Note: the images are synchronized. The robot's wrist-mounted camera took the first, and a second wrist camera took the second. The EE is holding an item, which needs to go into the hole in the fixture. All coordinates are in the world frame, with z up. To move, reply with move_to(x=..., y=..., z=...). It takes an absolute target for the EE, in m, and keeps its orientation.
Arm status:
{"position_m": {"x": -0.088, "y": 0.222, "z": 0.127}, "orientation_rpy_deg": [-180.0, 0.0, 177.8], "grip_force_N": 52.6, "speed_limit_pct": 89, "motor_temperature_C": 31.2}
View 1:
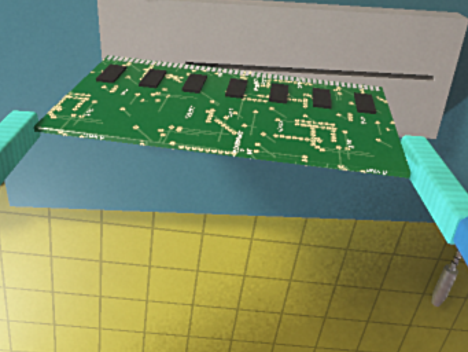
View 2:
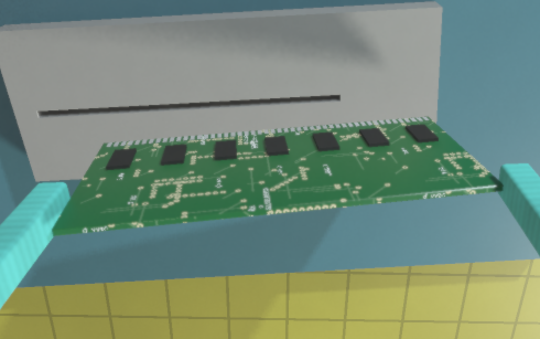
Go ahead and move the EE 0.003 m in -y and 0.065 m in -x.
move_to(x=-0.153, y=0.219, z=0.127)
